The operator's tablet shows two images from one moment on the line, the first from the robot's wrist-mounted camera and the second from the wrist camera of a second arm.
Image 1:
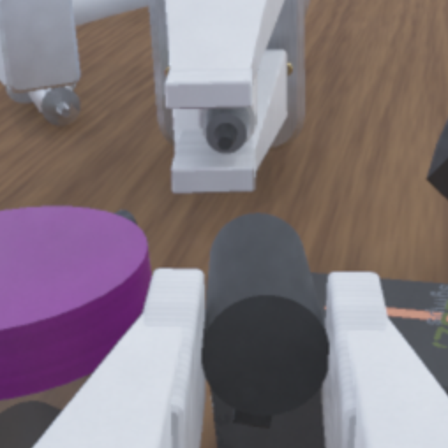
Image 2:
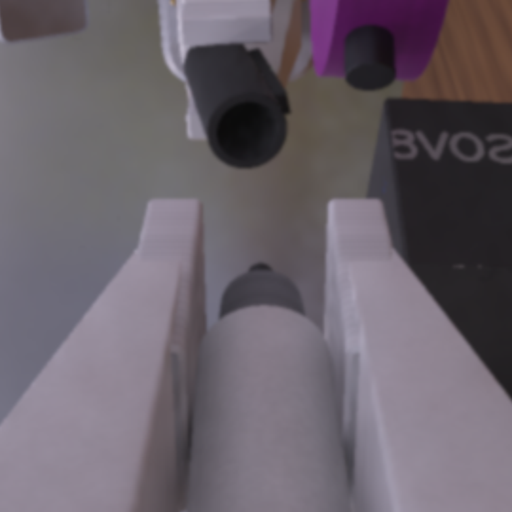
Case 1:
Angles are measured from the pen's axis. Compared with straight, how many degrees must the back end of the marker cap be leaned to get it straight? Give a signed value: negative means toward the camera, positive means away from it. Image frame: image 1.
+9.0°
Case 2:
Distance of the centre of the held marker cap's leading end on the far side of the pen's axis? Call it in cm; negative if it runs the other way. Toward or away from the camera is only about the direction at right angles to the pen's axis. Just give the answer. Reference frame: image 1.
-0.2
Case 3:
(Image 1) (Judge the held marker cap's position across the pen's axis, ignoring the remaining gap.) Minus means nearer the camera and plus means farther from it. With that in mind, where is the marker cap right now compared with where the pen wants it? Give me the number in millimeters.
-2 mm
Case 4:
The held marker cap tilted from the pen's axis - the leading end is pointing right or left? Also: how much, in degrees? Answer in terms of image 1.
0.9 deg left
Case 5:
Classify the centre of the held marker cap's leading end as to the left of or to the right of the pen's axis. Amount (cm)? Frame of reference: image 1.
0.7 cm right
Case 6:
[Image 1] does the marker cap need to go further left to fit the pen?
yes
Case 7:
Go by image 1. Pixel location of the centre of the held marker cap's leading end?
(257, 258)
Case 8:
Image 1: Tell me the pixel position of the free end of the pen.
(225, 143)
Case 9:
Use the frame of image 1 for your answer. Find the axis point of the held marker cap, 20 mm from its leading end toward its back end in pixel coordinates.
(260, 296)
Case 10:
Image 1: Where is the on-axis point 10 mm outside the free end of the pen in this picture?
(223, 157)
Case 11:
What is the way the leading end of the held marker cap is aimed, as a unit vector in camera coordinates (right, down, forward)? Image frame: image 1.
[-0.02, -0.28, 0.96]
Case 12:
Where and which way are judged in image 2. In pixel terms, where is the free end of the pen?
(260, 274)
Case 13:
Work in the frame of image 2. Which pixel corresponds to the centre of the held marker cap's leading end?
(247, 131)
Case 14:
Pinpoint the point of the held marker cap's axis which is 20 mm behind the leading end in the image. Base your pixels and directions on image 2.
(232, 98)
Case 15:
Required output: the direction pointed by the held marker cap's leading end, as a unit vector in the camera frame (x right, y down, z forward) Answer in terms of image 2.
[0.18, 0.42, -0.89]
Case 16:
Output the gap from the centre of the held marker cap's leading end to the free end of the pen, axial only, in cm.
6.6
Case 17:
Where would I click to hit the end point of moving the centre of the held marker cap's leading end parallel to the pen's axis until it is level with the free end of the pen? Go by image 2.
(250, 323)
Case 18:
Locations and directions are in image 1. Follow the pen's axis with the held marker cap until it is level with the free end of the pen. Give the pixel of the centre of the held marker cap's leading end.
(257, 137)
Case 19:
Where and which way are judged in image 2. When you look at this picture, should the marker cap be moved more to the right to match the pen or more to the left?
right
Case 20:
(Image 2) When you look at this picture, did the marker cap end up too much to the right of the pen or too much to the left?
left
